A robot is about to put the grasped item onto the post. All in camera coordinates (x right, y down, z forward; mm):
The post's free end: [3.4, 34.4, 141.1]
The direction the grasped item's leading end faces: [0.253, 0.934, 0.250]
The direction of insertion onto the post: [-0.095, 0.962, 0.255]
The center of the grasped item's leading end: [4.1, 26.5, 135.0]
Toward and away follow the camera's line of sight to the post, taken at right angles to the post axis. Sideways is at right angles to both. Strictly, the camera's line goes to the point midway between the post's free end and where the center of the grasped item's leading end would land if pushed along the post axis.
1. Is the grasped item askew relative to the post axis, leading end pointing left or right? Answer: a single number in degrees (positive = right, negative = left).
20.0
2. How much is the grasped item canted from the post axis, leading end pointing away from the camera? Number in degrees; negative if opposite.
1.8
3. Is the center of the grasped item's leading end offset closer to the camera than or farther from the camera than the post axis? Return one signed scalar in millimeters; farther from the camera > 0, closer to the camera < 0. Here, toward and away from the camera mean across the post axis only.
-3.9
